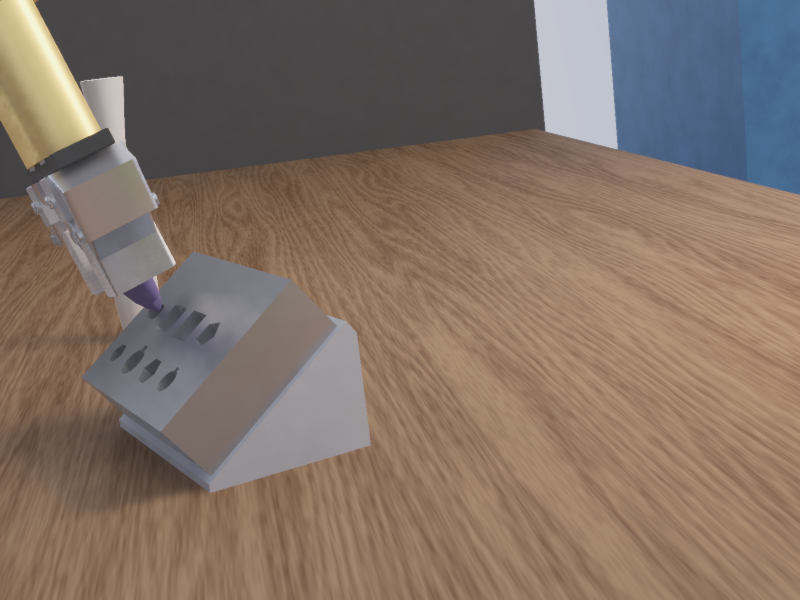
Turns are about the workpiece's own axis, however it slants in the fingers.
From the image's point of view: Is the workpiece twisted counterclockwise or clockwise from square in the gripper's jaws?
Counterclockwise
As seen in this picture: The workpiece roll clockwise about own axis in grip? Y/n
No
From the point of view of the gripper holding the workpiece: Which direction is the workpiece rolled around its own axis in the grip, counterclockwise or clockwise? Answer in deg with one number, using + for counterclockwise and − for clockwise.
16
